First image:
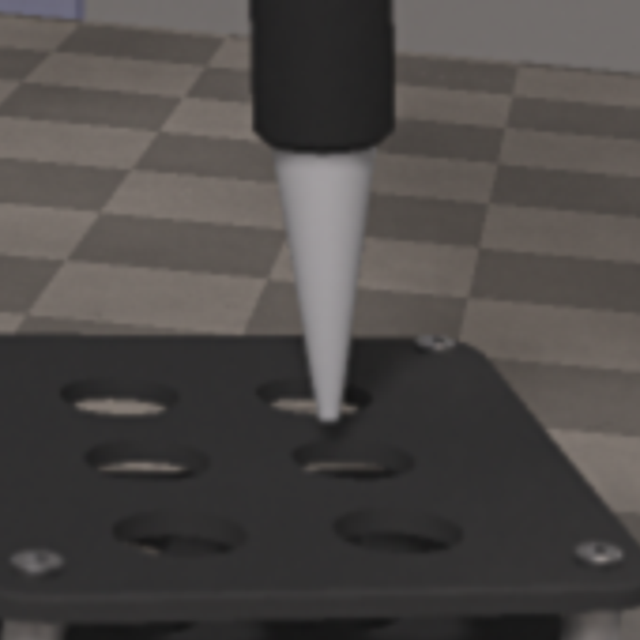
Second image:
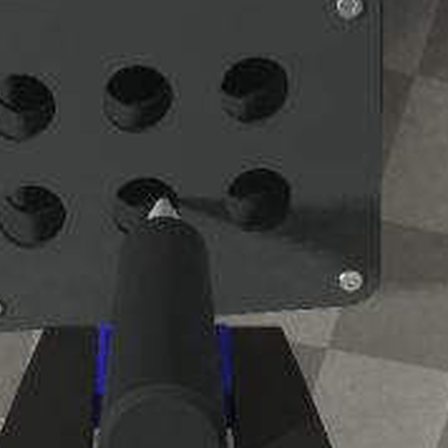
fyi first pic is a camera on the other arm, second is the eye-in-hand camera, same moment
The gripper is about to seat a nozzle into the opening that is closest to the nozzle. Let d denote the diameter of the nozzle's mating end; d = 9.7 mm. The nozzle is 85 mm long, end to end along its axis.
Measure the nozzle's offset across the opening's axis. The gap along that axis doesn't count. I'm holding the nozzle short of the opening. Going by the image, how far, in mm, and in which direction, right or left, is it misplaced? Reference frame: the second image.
3.0 mm, right

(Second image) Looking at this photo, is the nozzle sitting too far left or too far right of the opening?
It's sitting too far right.

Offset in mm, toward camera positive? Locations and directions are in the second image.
1.9 mm

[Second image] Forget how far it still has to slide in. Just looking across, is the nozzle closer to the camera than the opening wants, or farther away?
closer

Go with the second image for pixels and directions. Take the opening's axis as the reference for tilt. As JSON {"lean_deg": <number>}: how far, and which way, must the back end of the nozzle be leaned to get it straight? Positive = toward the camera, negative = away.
{"lean_deg": -5}

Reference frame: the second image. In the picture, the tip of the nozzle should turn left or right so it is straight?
left

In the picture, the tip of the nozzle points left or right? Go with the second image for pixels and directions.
right

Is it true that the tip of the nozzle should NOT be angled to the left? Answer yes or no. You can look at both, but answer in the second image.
no
